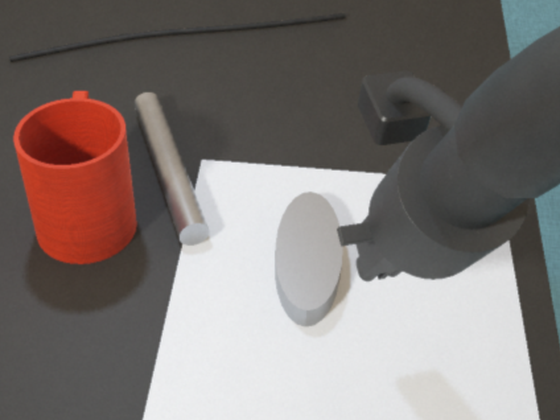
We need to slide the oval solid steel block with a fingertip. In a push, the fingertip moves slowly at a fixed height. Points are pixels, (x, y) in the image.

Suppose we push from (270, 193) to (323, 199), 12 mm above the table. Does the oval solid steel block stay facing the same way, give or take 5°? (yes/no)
no
